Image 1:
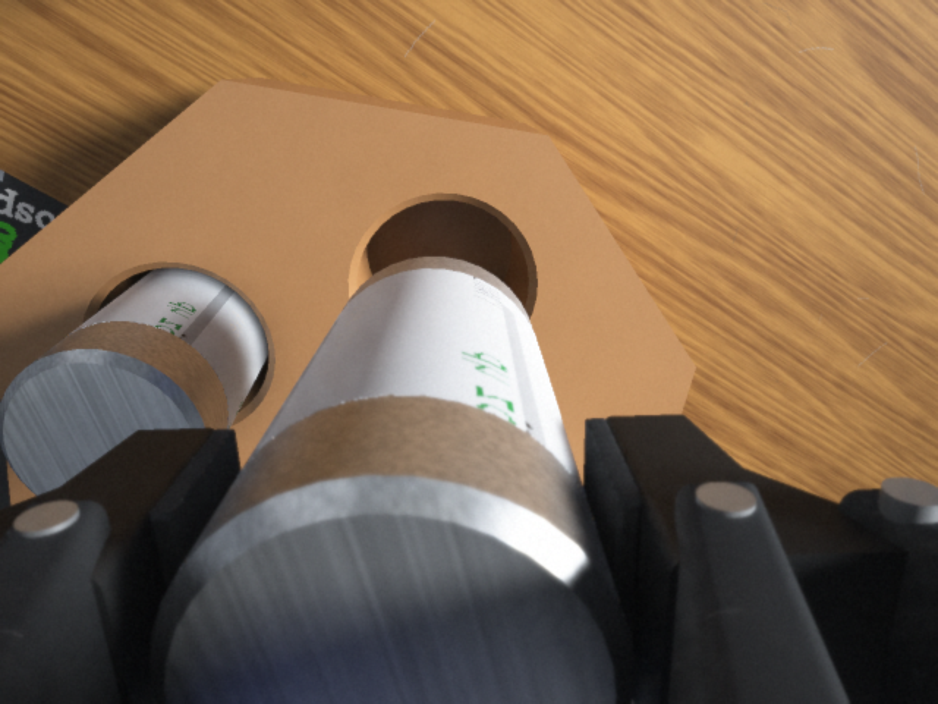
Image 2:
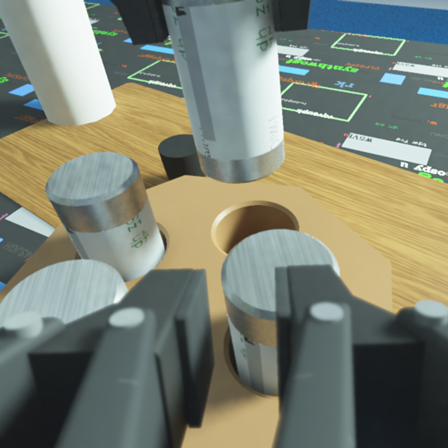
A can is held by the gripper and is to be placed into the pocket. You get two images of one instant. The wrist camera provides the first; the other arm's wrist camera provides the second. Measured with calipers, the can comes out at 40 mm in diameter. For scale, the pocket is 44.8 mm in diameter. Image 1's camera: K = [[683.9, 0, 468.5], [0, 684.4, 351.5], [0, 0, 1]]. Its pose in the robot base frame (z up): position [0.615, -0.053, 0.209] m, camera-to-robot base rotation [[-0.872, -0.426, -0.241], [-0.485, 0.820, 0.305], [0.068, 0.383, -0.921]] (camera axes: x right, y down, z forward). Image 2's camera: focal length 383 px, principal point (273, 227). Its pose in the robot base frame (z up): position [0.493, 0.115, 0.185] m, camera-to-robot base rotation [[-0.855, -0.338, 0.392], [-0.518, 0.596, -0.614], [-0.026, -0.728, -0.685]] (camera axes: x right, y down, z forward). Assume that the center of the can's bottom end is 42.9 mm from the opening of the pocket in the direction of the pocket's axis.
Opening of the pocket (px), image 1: (443, 288)
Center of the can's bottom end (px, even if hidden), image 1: (435, 353)
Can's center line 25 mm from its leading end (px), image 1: (429, 403)
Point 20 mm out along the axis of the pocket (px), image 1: (446, 314)
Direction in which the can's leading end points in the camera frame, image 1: [-0.01, -0.33, 0.95]
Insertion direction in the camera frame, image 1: [-0.07, -0.38, 0.92]
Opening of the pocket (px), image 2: (255, 228)
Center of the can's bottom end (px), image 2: (243, 162)
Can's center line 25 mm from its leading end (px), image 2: (235, 112)
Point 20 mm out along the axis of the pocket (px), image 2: (252, 200)
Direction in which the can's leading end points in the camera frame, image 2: [0.09, 0.77, 0.63]
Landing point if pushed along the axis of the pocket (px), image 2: (249, 228)
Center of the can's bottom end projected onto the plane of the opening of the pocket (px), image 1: (431, 289)
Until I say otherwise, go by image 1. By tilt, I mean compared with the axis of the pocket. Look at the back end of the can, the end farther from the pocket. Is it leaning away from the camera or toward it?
Toward it
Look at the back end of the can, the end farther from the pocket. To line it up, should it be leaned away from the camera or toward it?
Away
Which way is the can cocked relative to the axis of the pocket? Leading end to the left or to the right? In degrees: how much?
3 deg right
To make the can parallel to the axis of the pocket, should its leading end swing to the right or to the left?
Left
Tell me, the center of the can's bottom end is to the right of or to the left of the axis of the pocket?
Left
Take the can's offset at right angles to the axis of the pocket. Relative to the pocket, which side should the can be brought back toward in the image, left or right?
Right
